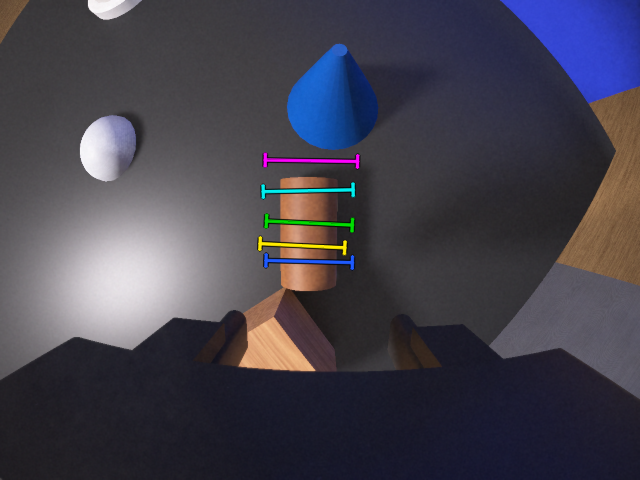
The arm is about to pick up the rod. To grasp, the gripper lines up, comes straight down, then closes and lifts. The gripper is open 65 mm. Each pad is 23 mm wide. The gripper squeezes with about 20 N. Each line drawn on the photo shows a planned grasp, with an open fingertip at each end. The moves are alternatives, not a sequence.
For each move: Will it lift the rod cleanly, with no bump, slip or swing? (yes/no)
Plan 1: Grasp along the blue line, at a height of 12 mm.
yes
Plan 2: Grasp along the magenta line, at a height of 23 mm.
no
